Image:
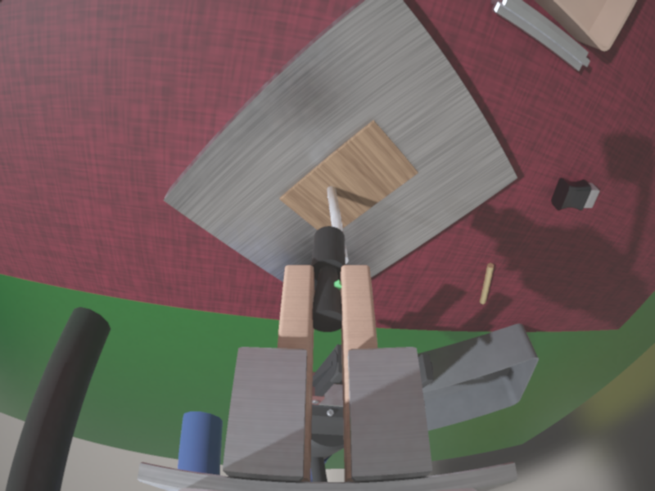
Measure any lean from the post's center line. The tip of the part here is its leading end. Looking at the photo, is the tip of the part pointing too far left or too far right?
It's pointing too far right.
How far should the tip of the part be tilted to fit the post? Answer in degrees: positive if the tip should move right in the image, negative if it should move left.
-6°
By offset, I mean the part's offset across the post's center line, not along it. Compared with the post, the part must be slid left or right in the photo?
Right
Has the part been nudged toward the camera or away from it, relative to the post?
Toward it
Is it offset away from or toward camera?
Toward
